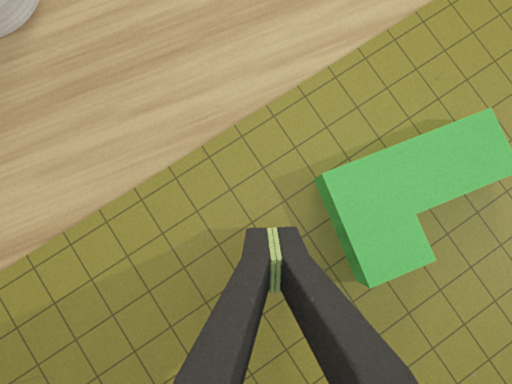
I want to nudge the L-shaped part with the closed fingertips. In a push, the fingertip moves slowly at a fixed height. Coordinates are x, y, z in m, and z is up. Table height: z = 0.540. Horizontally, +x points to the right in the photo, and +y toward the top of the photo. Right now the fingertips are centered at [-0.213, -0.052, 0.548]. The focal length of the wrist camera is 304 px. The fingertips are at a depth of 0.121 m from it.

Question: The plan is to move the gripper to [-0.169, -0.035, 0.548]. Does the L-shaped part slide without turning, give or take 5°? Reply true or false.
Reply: true
